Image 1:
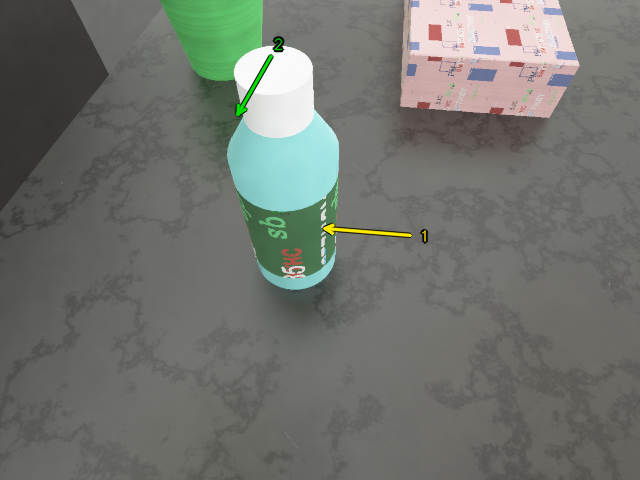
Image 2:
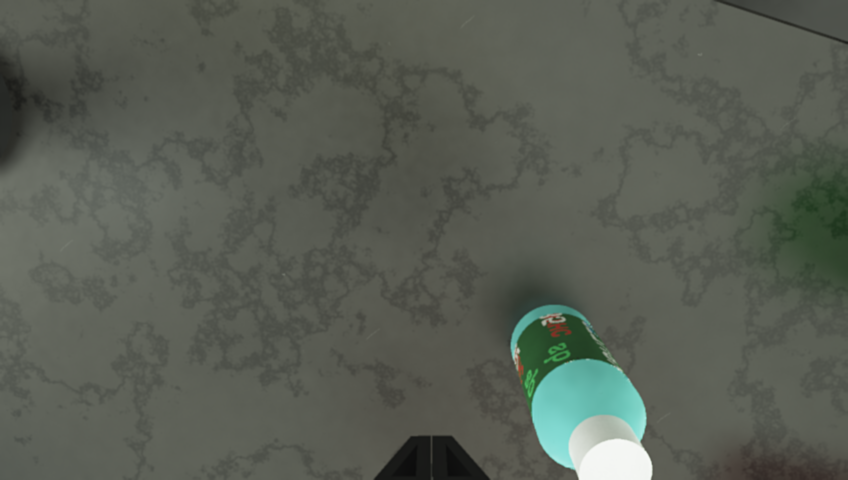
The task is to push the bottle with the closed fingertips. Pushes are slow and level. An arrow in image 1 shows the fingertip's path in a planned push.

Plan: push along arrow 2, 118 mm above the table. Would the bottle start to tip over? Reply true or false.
true
